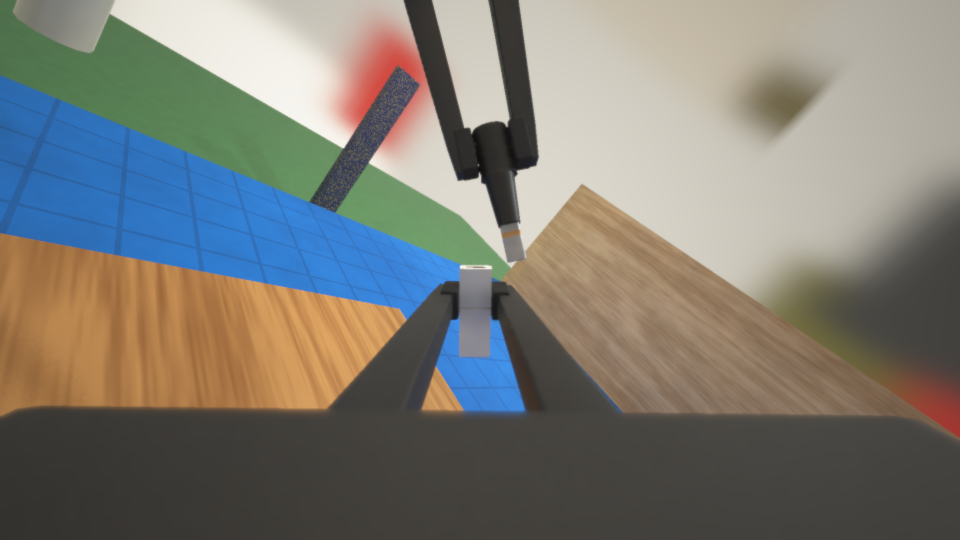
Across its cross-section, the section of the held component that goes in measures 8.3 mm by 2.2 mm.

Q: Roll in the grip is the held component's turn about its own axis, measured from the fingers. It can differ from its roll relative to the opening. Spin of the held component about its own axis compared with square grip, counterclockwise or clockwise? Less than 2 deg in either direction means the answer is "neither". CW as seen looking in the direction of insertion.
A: clockwise
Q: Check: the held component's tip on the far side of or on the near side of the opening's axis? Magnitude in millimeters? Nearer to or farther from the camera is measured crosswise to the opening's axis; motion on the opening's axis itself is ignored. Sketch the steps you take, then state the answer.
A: Tip at (517, 260), opening at (475, 267)
Gap along the axis ≈ 3.7 mm
Pushed straight in, it lands at (516, 269)
Its miss has a component of 0.9 px to the near side
Scale that way ≈ 0.47 px/mm
Offset = 0.9 / 0.47 = 1.9 mm
So: near side, 1.9 mm
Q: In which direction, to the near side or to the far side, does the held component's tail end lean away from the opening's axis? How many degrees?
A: far side, 21 deg
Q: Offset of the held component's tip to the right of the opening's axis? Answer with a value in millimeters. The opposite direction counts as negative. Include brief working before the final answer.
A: Tip at (517, 260), opening at (475, 267)
Gap along the axis ≈ 3.7 mm
Pushed straight in, it lands at (516, 269)
Its miss has a component of 40.9 px right
Scale that way ≈ 2.36 px/mm
Offset = 40.9 / 2.36 = 17.3 mm
So: 17.3
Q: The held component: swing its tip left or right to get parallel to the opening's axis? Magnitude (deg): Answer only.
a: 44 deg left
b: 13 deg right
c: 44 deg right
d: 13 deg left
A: d
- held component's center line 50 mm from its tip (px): (493, 151)
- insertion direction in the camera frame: [-0.02, 0.98, 0.20]
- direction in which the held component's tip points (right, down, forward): [0.19, 0.97, -0.16]
